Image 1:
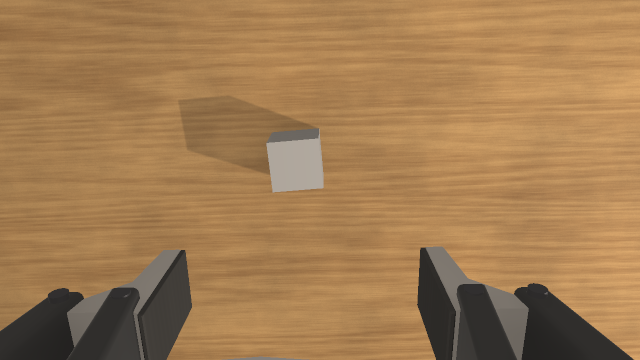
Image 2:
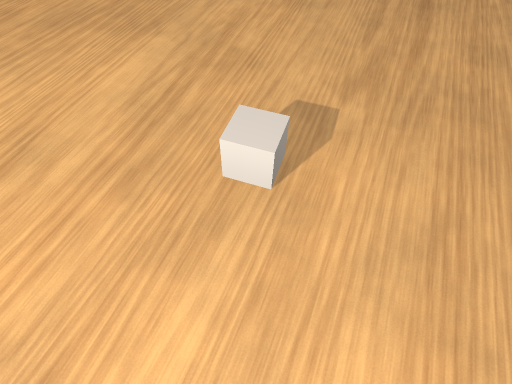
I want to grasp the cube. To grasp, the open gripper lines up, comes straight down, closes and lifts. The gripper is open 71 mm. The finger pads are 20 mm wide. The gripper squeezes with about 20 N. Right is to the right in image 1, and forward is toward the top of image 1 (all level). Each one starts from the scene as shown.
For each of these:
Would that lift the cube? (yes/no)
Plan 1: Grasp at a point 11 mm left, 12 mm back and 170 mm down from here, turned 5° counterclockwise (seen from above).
yes
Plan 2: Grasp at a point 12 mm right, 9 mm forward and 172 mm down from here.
no
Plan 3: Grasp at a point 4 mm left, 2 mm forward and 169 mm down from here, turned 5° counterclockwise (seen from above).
yes
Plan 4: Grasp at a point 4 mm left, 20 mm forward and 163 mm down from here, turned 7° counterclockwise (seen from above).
no
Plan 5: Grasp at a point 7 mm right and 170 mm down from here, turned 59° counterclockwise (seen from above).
no
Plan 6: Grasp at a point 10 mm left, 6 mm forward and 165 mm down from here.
yes
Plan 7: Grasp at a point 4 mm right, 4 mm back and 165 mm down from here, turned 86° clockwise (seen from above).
yes
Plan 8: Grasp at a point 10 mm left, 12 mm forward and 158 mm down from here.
yes
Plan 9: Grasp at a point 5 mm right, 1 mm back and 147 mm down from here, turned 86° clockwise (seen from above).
no
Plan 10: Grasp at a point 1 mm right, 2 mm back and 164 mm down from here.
yes
